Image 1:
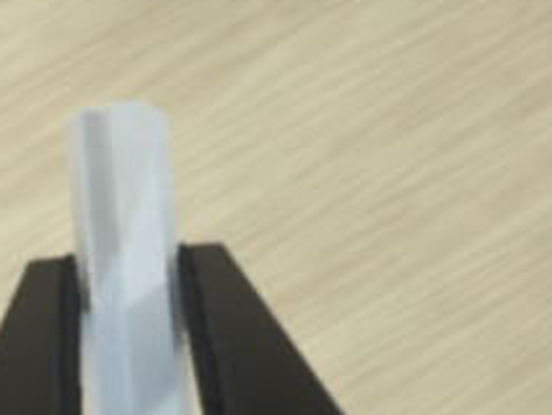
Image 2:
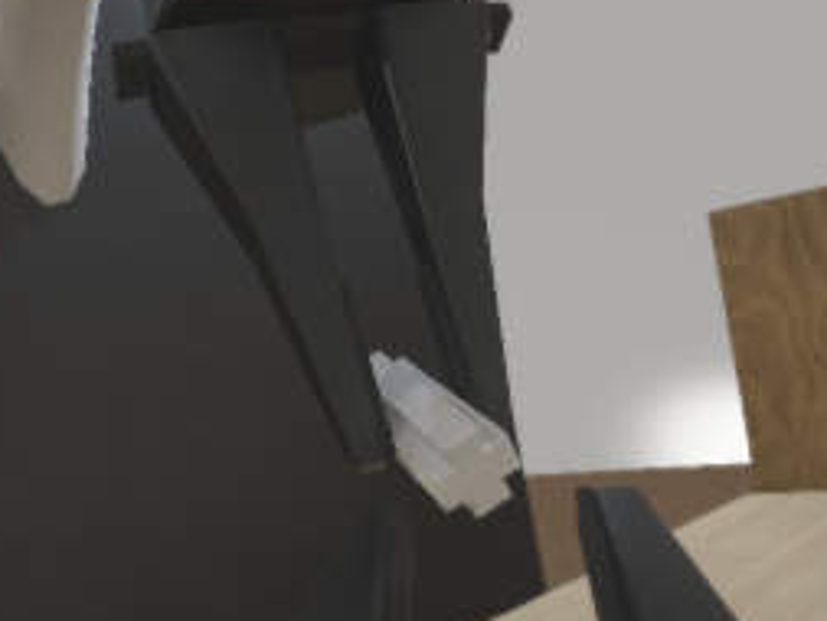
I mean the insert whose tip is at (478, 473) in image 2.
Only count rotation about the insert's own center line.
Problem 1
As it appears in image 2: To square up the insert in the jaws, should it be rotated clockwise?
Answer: Yes
